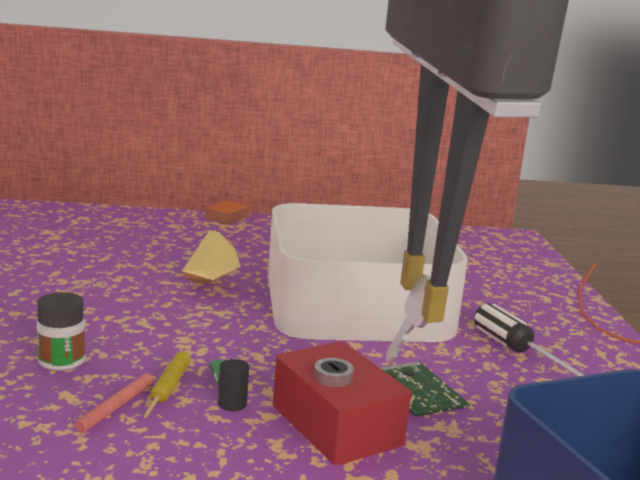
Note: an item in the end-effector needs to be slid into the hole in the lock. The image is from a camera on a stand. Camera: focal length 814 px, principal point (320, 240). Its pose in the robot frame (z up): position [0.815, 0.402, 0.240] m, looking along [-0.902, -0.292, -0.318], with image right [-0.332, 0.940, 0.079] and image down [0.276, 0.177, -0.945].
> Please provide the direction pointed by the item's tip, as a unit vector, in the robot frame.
[0.09, -0.33, -0.94]

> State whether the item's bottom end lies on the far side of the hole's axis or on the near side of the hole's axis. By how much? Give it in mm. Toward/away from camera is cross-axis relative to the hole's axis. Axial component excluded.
Far side, 7 mm

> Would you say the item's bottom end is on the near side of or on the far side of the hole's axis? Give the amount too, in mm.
Far side, 7 mm

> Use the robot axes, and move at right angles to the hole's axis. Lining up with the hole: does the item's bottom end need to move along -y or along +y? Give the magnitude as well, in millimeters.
-y, 26 mm

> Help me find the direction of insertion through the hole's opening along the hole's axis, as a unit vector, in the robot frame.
[0.00, 0.00, -1.00]

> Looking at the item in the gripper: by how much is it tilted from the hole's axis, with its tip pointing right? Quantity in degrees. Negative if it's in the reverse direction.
-20

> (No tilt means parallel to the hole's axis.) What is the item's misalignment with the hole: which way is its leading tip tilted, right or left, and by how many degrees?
Left, 20 degrees

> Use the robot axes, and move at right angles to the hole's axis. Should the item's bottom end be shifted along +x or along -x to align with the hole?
+x

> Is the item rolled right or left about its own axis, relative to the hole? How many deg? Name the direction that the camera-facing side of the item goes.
Unclear from this view: probably between 32 deg left and 3 deg left. I'd look again from closer, or from another side.

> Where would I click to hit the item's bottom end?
(388, 362)

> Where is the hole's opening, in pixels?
(334, 366)

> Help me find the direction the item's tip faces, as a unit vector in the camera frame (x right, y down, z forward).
[-0.42, 0.85, 0.32]

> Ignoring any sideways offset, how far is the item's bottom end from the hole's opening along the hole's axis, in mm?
3 mm

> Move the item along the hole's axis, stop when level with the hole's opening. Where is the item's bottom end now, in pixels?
(387, 367)

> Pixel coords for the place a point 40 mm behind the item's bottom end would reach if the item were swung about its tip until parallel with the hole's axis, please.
(396, 293)
